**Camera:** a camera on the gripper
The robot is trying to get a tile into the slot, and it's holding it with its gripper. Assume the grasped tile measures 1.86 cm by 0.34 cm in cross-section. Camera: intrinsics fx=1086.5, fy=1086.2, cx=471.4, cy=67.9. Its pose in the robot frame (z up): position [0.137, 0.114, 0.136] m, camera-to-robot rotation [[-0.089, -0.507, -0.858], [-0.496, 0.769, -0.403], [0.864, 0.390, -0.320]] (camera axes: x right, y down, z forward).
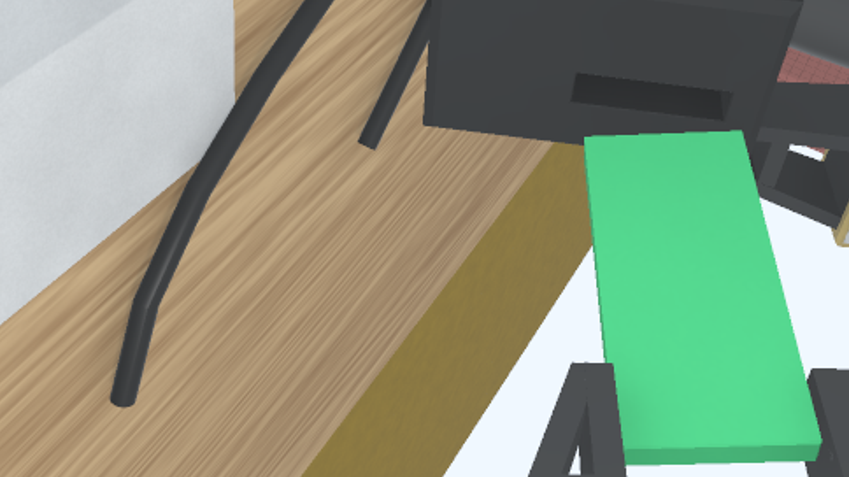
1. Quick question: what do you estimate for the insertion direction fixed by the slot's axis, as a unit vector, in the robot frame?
[-0.34, -0.84, -0.41]

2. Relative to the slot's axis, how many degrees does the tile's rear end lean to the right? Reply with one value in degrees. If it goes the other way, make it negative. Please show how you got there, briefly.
Tip at (661, 142)
30 mm back along its center line: (700, 358)
If it were straight, that would be at (674, 351)
The difference has a component of 25.7 px to the right
At about 10.31 px/mm, that's 25.7 / 10.31 = 2.5 mm
Its rear end leans asin(2.5 / 30) = 5° that way, so its tip points to the left
Answer: 5

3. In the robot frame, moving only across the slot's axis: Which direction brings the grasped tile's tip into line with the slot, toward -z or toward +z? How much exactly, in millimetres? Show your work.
Move to the right ≈ -1.0 mm, along [0.08, -0.46, 0.88]
Move away from the viewer ≈ 3.7 mm, along [-0.94, 0.27, 0.23]
z: -1.0 × 0.88 + 3.7 × 0.23 = 0.0 mm
Answer: 0.0 mm

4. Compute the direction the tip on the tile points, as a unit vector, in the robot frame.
[-0.31, -0.81, -0.49]

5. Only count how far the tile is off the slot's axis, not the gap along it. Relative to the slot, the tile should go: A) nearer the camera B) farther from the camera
B

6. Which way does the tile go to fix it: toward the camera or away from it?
Away from the camera, 3.7 mm.

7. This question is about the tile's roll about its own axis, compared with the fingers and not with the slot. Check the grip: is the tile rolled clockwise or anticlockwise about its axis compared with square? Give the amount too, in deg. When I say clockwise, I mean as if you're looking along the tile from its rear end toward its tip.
anticlockwise, 5 deg

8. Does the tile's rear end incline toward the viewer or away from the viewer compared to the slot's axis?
away

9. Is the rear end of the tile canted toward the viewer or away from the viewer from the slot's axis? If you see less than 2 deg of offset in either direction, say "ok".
away

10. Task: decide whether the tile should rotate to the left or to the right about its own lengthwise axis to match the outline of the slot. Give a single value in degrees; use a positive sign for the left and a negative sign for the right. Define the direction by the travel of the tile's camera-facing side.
-8

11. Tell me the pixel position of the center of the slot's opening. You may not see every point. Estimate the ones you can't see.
(650, 98)

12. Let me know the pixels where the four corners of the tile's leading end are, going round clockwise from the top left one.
(583, 135), (741, 129), (738, 149), (583, 155)

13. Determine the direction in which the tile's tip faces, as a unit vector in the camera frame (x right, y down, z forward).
[0.00, -0.66, 0.75]

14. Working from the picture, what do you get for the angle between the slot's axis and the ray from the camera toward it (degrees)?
41 deg

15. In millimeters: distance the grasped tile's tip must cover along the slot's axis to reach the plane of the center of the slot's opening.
12.4 mm

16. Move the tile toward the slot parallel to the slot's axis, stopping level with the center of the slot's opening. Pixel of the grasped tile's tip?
(657, 76)
